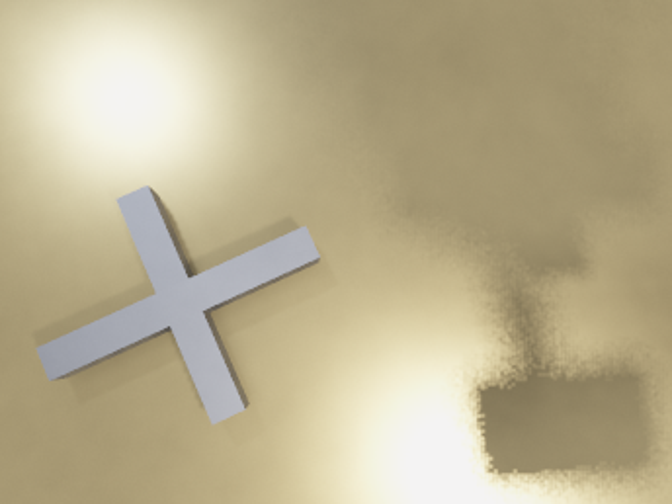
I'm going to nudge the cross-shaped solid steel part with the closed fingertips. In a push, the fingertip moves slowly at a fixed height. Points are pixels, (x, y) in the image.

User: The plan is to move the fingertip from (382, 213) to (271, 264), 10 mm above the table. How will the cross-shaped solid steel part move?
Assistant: It slides along with almost no turn.
